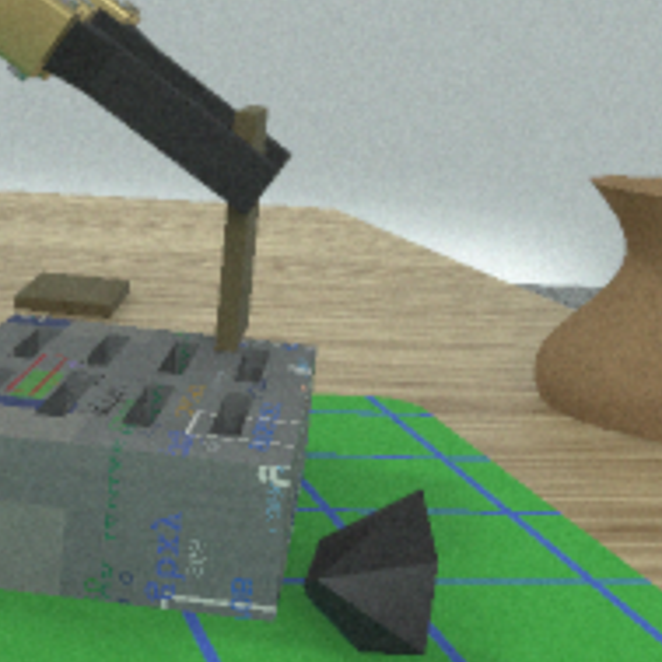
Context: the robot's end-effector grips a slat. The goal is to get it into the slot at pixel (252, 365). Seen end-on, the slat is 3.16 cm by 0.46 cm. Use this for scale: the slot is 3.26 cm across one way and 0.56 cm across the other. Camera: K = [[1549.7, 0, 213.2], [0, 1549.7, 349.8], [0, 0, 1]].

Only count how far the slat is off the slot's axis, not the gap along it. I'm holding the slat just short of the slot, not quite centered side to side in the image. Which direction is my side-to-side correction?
Rightward.
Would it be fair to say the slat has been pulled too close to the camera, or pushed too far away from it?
pushed
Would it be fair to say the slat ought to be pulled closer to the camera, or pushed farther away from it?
pulled
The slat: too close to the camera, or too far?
Too far
